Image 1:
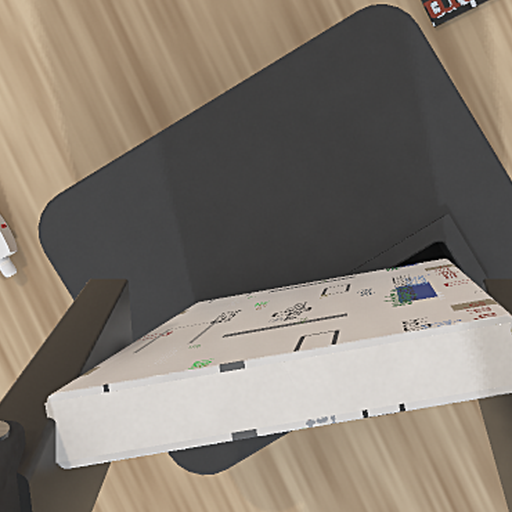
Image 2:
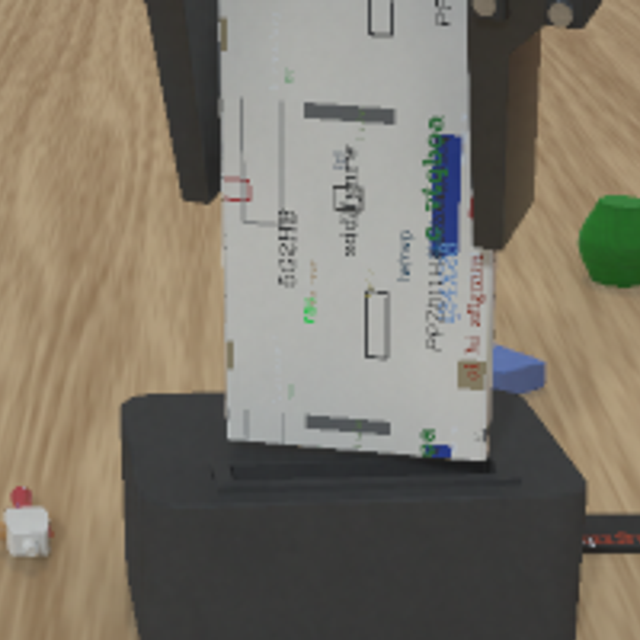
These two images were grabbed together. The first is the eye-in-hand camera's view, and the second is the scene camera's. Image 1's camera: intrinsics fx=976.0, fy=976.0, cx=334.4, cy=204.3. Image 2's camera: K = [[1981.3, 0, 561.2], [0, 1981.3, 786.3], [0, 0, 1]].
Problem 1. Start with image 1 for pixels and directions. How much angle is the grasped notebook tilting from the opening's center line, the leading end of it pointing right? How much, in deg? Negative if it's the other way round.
+1
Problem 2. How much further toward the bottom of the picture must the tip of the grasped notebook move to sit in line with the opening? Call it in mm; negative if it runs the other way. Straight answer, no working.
+6
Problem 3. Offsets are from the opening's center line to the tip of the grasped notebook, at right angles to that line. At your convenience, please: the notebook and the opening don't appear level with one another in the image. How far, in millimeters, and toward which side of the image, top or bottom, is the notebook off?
Toward the top, 6 mm
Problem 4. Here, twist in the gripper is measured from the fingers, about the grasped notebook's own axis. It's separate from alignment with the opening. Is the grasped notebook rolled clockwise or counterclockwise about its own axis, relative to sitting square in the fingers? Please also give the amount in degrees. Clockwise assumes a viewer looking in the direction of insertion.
10° counterclockwise
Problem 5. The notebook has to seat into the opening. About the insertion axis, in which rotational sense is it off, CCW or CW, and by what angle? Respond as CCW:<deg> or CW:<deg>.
CW:21
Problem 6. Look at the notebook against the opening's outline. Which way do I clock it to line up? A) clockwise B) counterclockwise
B
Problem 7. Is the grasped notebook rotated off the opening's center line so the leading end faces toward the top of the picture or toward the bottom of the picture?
Down
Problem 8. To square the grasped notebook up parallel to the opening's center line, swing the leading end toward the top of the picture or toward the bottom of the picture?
Up
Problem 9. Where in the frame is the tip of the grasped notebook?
(324, 301)
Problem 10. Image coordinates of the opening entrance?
(341, 324)
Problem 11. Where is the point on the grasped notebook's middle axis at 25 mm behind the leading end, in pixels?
(318, 315)
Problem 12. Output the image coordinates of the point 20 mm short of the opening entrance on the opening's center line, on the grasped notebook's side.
(341, 340)
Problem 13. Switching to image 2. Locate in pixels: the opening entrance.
(365, 468)
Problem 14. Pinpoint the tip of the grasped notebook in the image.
(358, 444)
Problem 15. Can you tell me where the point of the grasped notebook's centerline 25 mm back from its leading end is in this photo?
(359, 335)
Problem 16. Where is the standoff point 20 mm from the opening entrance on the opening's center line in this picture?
(367, 382)
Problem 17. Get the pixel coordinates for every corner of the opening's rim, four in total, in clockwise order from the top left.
(229, 463), (488, 457), (499, 472), (234, 480)
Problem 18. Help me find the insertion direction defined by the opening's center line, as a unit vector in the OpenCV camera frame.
[-0.07, 0.87, 0.49]
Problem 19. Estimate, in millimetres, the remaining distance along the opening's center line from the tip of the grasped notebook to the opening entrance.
3 mm
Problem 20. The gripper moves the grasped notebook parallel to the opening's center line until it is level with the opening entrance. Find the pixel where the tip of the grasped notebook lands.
(358, 457)
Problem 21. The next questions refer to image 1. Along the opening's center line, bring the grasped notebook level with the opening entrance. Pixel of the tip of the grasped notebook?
(324, 299)
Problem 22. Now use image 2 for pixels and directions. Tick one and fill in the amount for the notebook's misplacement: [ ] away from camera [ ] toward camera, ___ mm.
Away from camera, 7 mm
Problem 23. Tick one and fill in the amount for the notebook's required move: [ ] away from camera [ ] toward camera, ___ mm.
Toward camera, 7 mm
